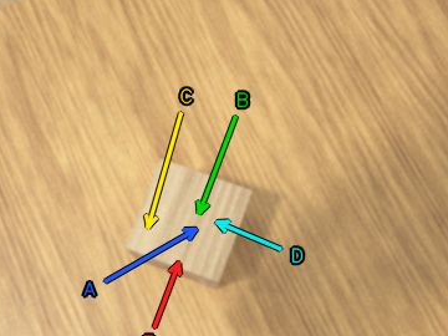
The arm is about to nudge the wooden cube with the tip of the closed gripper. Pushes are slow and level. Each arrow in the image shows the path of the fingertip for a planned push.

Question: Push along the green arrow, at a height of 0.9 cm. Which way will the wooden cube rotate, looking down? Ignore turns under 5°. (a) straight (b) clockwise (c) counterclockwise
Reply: a
